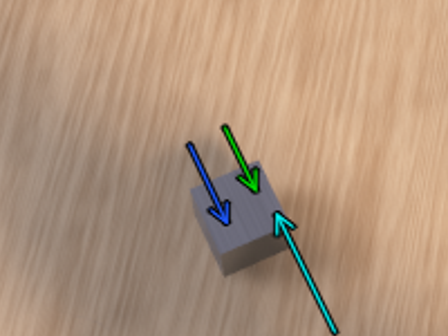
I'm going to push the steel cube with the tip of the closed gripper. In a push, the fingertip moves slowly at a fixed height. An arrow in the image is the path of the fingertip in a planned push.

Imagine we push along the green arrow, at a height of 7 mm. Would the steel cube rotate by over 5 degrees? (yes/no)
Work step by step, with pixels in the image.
The push goes from (224, 127) to (255, 189).
In the image, it goes mostly down.
The center of mass is at (240, 219). Projected to the push's height, it's at (241, 224).
The push's line passes right of the center of mass.
Pushing down, right of the center of mass, turns it clockwise.
Answer: yes
